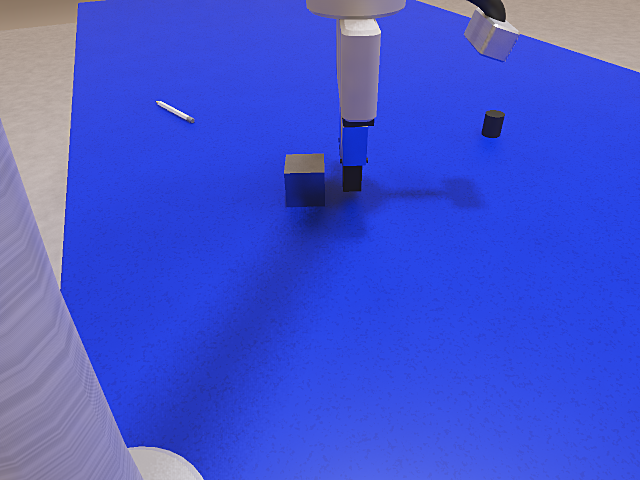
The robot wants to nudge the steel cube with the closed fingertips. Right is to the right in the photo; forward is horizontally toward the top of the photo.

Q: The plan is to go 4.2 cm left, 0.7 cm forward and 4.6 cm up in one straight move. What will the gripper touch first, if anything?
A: The steel cube
